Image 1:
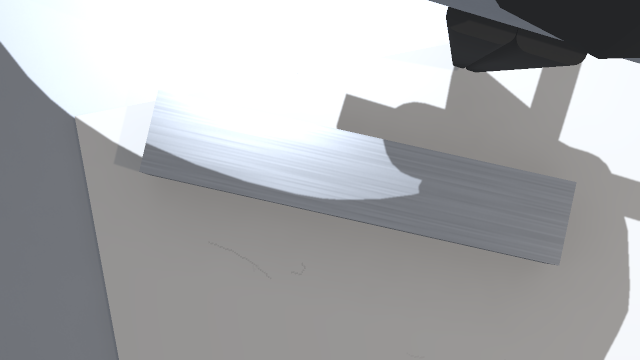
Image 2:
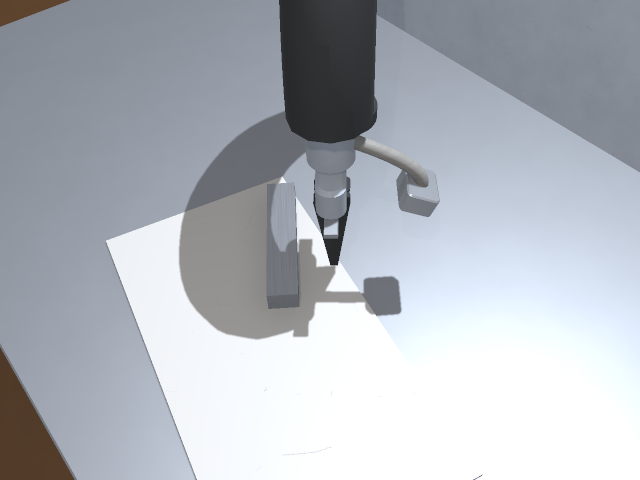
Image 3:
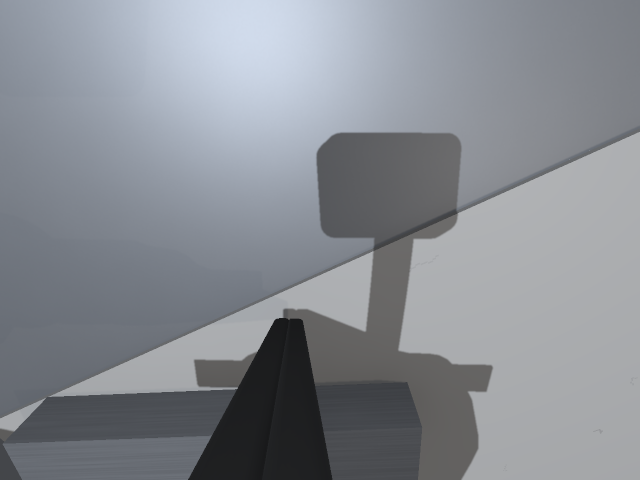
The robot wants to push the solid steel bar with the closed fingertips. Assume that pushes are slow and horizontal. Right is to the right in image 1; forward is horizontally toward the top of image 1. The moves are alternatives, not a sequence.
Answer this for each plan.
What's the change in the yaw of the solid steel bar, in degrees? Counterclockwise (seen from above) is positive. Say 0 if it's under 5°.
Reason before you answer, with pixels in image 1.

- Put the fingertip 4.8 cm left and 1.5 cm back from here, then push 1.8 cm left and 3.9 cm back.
Center of mass: (356, 178)
Path: (350, 95) to (307, 190)
Looking along the push, its line passes 1.6 cm right of the center of mass.
Pushing on the right turns it counterclockwise.
Answer: 20

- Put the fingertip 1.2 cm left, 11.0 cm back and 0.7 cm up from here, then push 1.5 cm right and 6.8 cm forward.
Center of mass: (356, 178)
Path: (443, 330) to (479, 160)
Looking along the push, its line passes 4.7 cm right of the center of mass.
Pushing on the right turns it counterclockwise.
Answer: 23

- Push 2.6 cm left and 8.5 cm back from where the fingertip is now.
Center of mass: (356, 178)
Path: (467, 60) to (405, 266)
Looking along the push, its line passes 3.0 cm left of the center of mass.
Pushing on the left turns it clockwise.
Answer: -32

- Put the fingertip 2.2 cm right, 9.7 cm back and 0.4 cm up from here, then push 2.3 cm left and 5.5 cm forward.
Center of mass: (356, 178)
Path: (525, 296) to (466, 159)
Looking along the push, its line passes 4.4 cm right of the center of mass.
Pushing on the right turns it counterclockwise.
Answer: 24

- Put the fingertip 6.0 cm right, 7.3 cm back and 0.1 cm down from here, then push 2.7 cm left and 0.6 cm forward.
Center of mass: (356, 178)
Path: (614, 236) to (547, 221)
The line of the push goes through the center of mass.
That leaves almost no lever to turn it.
Answer: 0

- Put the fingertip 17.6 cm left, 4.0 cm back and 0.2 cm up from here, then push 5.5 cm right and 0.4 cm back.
Center of mass: (356, 178)
Path: (38, 155) to (172, 164)
The line of the push goes through the center of mass.
That leaves almost no lever to turn it.
Answer: 0
